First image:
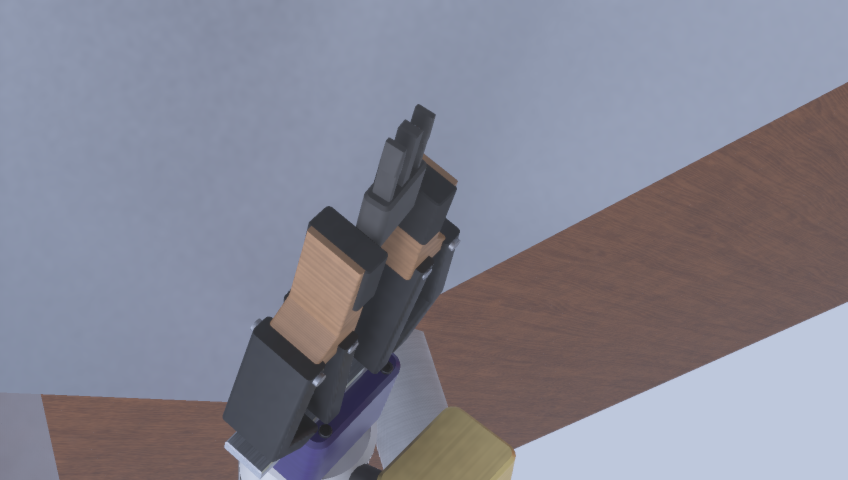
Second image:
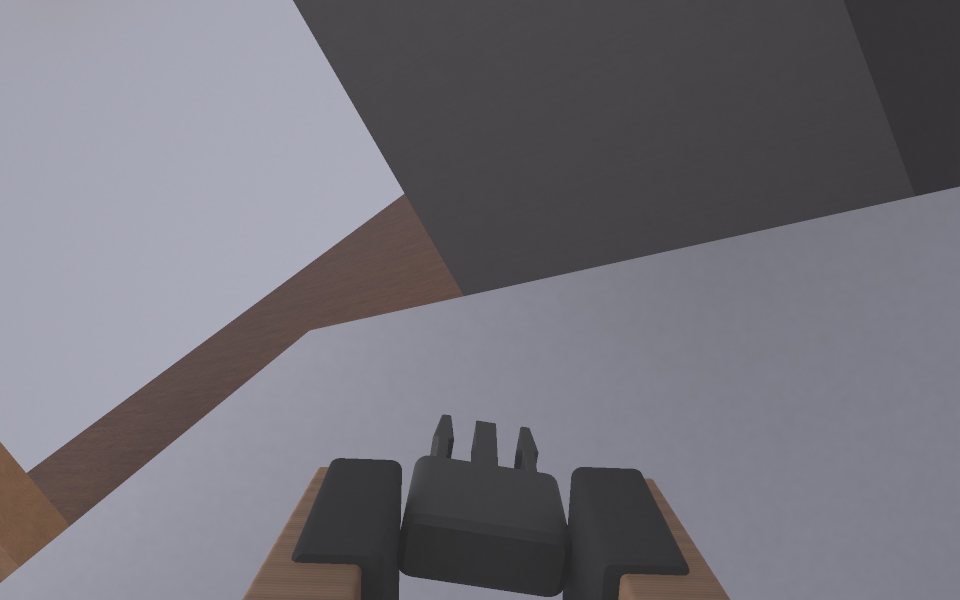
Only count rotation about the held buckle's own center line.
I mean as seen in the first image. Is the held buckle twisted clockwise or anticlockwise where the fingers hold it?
Anticlockwise

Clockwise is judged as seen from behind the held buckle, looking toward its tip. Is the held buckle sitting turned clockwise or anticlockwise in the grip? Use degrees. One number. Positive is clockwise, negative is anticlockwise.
7

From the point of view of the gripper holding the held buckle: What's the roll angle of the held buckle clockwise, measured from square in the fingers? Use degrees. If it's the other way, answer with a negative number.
7
